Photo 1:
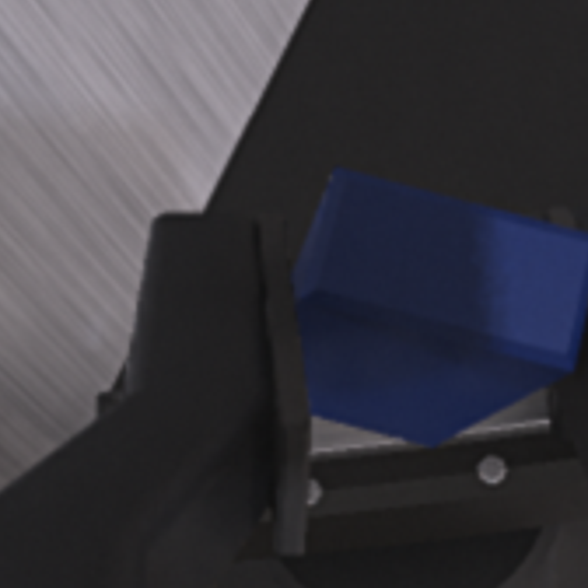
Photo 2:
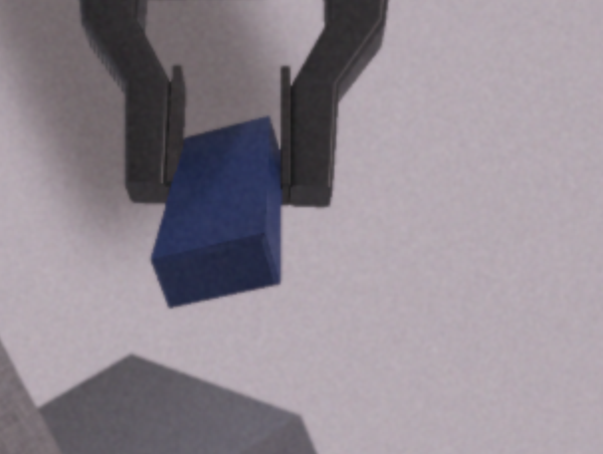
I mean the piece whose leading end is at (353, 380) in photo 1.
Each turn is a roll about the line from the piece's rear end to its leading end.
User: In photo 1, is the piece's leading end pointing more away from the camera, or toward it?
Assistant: away

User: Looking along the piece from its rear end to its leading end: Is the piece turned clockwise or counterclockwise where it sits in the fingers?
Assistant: clockwise
